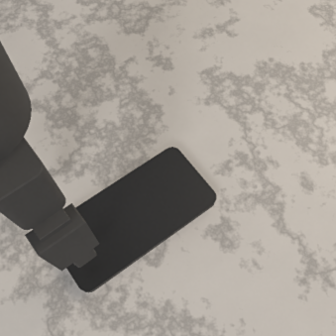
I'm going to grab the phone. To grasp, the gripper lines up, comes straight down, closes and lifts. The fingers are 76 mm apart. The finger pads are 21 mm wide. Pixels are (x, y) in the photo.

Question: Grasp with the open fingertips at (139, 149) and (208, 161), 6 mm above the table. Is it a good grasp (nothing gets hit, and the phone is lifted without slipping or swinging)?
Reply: No.
